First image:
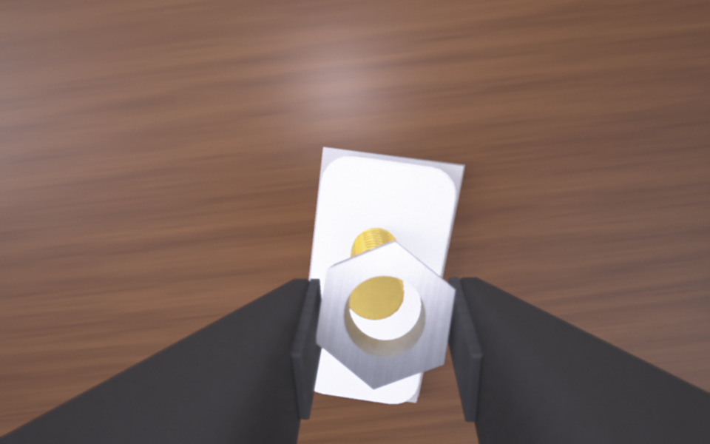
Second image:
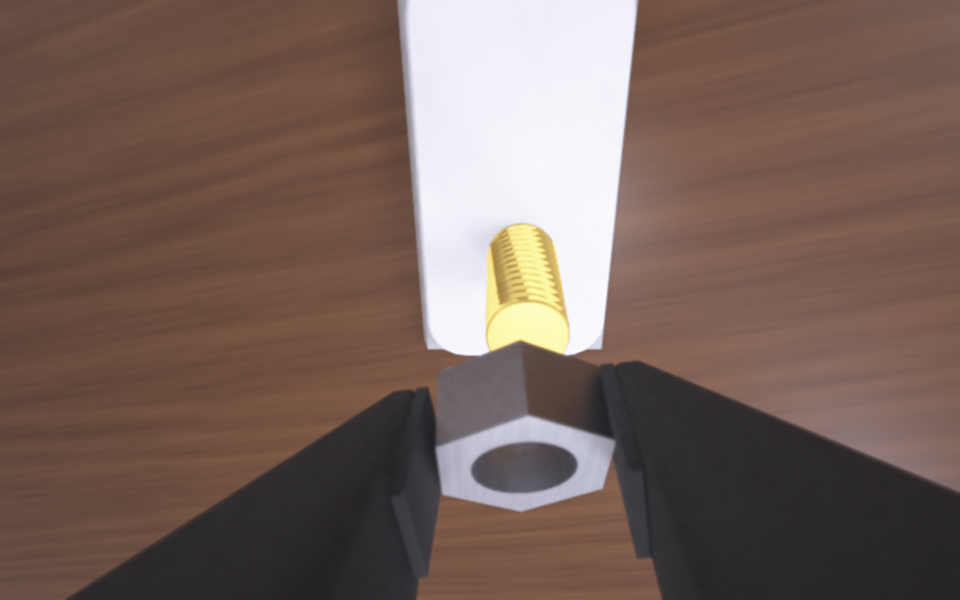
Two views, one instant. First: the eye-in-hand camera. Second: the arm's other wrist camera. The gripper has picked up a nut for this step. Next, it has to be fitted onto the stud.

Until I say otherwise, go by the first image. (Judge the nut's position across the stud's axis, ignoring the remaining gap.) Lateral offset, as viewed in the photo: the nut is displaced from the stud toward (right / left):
Right
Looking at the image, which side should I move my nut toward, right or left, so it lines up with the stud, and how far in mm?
Left, 2.6 mm
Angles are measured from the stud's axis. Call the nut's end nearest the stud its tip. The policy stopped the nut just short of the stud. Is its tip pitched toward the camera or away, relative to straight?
Its tip is pitched away from the camera.
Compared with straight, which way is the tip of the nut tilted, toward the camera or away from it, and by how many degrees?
Away from the camera, 16°
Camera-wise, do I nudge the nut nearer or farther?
farther
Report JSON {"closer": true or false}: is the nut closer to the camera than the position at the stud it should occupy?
{"closer": true}
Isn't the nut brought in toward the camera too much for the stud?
Yes
